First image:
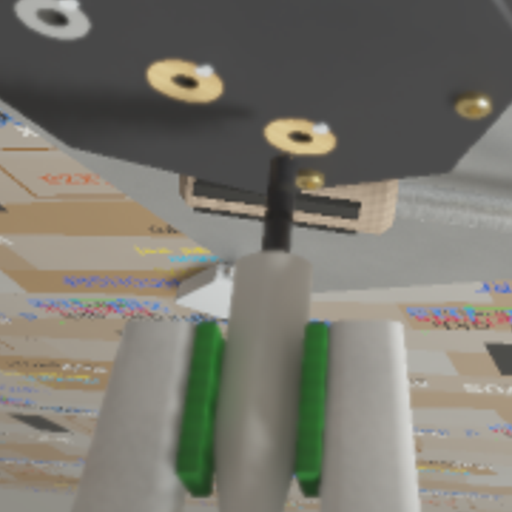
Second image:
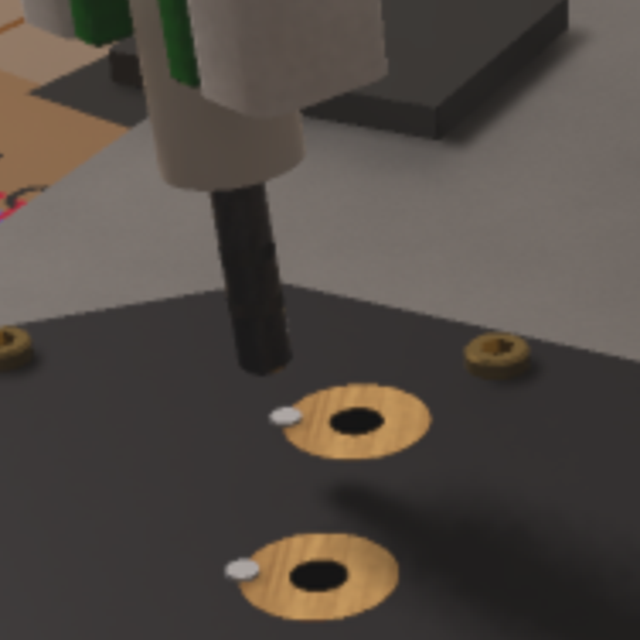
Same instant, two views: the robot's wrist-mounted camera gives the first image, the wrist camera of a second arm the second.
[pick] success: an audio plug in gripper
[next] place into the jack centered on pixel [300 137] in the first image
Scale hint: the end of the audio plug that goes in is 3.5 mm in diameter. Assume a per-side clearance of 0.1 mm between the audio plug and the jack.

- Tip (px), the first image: (284, 158)
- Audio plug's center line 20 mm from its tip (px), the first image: (269, 320)
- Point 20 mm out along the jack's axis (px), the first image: (271, 284)
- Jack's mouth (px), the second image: (356, 421)
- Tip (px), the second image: (266, 367)
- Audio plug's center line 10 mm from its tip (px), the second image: (242, 221)
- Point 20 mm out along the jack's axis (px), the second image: (341, 142)
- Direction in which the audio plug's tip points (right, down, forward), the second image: [0.15, 0.88, 0.45]
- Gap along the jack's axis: 6.6 mm
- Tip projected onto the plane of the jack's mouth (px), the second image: (273, 456)
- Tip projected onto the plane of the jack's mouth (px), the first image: (293, 112)
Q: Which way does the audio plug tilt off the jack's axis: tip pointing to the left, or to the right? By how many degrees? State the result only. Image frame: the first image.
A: Left, 5.6°
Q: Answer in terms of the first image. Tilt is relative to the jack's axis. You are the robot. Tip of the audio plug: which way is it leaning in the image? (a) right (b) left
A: b
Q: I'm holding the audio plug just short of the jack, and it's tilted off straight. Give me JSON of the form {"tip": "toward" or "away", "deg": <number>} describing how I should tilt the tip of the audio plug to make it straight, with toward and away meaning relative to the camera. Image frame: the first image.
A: {"tip": "toward", "deg": 3.1}
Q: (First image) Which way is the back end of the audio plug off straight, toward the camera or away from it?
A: Toward the camera, by 3.1°.
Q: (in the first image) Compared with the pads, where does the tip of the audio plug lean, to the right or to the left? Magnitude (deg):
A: 0.0°
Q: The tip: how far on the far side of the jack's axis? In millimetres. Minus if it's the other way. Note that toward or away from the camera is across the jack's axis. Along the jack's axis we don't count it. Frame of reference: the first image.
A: -6.5
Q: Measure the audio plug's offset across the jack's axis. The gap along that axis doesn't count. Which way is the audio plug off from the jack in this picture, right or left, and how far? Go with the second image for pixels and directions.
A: Left, 5.6 mm
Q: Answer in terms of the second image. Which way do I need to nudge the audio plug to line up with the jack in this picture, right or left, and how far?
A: Right, 5.6 mm
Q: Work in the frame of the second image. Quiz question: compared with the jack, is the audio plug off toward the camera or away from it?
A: Toward it
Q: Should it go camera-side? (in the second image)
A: No.
